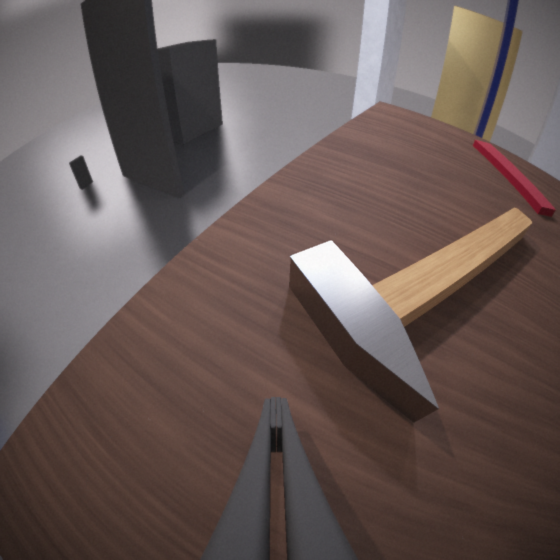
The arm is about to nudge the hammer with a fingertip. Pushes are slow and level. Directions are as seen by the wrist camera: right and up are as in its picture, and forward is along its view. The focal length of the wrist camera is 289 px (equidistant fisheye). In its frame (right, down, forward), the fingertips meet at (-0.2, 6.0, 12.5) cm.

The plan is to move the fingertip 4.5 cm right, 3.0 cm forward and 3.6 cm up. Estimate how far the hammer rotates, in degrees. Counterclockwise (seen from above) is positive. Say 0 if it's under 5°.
0

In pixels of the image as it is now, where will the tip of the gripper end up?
(358, 321)

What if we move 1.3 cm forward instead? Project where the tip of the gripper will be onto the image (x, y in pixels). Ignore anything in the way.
(276, 398)

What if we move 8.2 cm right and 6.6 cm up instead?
(445, 266)

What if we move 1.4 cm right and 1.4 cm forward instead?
(302, 397)
